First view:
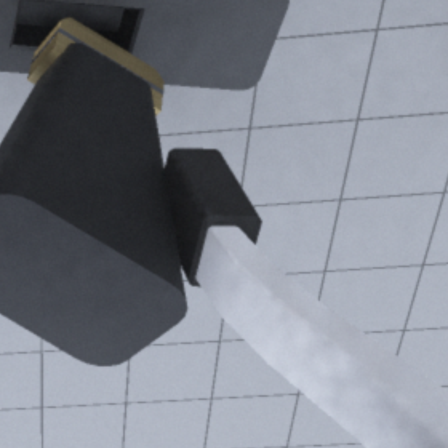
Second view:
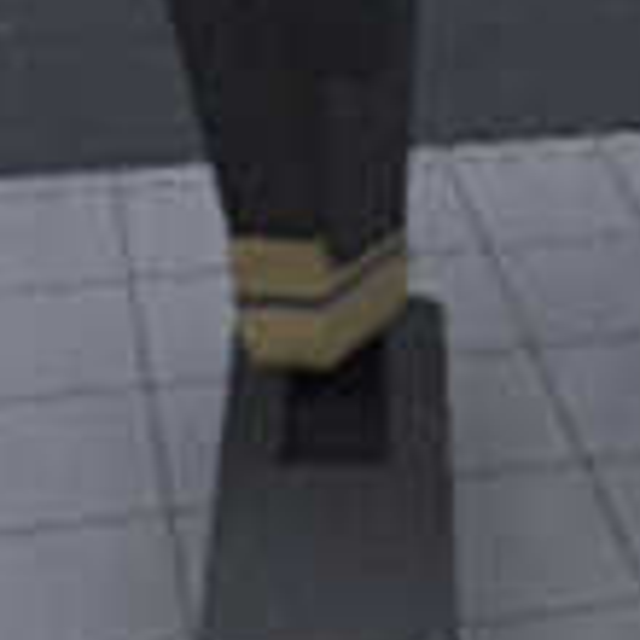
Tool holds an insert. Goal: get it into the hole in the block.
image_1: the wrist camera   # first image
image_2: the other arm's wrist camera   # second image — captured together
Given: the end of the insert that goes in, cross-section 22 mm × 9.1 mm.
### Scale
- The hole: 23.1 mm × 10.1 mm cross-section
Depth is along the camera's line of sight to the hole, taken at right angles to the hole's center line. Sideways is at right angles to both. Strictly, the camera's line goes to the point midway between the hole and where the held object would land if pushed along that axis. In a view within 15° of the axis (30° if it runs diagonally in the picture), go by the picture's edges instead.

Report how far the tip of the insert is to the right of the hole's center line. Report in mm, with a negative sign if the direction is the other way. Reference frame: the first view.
2
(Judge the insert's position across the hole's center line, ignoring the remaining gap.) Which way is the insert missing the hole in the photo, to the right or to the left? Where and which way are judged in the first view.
It's missing it to the right.
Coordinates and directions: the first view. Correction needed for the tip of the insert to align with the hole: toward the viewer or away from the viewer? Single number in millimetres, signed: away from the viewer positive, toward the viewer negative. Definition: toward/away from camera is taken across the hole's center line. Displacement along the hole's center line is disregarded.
-2
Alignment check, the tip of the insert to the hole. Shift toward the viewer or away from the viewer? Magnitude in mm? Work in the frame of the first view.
2 mm toward
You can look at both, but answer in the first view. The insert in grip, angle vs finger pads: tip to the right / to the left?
Right
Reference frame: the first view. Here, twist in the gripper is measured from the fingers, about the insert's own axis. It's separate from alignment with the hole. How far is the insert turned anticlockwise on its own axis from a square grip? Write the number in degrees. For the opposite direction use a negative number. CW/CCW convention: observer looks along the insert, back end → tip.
-25
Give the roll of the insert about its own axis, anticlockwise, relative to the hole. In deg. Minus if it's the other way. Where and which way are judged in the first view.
-22
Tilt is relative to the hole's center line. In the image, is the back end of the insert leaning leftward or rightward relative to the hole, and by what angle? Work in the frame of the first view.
Leftward, 17°
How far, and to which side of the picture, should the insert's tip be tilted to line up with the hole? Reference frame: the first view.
17° to the left
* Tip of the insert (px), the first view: (100, 56)
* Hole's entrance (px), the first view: (75, 29)
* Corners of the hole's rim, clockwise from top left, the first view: (22, 1), (141, 11), (128, 55), (12, 46)
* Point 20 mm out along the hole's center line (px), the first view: (96, 84)
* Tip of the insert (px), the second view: (331, 333)
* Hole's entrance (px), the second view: (334, 392)
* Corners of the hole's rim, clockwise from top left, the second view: (289, 329), (382, 330), (382, 461), (279, 461)
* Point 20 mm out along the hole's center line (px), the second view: (334, 229)
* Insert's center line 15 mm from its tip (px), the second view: (317, 188)
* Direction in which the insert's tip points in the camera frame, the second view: [0.05, 0.95, 0.30]
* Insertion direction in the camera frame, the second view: [-0.07, 0.83, 0.55]
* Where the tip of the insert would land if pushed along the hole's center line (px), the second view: (331, 409)
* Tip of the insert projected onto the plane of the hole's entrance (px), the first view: (90, 31)
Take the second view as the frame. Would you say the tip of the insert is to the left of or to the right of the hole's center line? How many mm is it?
0 mm
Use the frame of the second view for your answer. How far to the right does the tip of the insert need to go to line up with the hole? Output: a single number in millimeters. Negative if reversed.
0
